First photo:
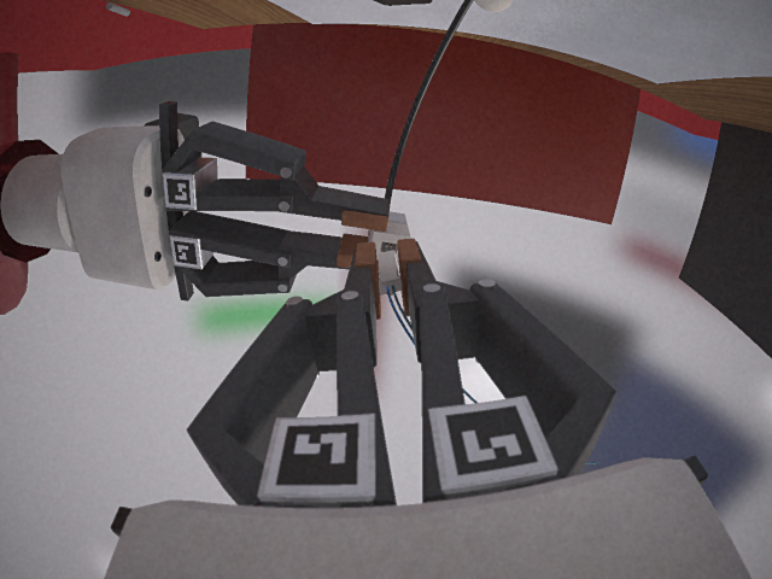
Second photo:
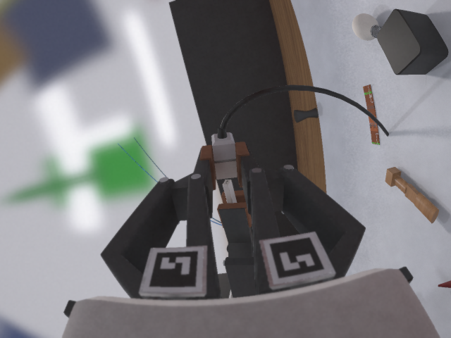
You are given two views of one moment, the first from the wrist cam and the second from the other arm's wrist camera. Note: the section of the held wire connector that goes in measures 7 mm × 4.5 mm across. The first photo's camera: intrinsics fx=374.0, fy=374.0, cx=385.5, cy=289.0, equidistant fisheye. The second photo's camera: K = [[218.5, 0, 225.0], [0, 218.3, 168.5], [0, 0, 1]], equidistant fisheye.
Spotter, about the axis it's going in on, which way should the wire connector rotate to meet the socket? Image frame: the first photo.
Clockwise

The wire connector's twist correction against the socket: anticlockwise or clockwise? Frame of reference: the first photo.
The twist correction is clockwise.

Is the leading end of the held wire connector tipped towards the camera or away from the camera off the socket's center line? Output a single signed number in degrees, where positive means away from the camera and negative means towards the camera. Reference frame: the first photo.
8

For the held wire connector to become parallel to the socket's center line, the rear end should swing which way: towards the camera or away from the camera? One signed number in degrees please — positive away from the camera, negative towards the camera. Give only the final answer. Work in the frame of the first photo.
8

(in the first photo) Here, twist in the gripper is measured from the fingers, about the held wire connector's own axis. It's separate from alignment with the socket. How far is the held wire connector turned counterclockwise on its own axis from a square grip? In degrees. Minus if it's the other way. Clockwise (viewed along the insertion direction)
9
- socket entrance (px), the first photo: (389,247)
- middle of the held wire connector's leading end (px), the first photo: (387,256)
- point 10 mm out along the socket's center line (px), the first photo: (391,259)
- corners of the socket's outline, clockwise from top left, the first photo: (382,241), (398,244), (396,253), (379,251)
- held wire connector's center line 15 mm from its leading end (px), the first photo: (388,271)
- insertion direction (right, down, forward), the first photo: [-0.06, -0.58, 0.81]
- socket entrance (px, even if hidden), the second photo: (225,171)
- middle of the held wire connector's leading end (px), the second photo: (226,182)
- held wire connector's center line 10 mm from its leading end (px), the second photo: (229,193)
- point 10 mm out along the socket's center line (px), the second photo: (226,183)
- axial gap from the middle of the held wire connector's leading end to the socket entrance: 7.5 mm
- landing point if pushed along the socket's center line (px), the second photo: (225,173)
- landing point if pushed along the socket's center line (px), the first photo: (386,247)
